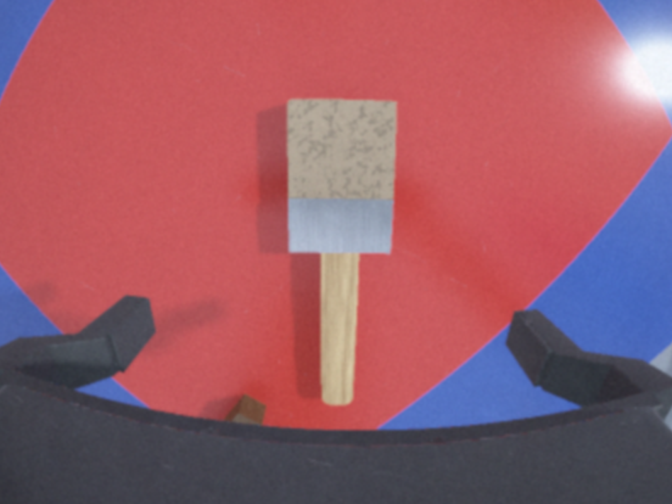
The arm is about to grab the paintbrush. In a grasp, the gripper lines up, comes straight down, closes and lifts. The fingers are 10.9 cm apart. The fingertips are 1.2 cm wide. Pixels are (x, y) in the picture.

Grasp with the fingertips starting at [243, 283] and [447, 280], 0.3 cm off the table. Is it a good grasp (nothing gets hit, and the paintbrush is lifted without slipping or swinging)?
Yes.
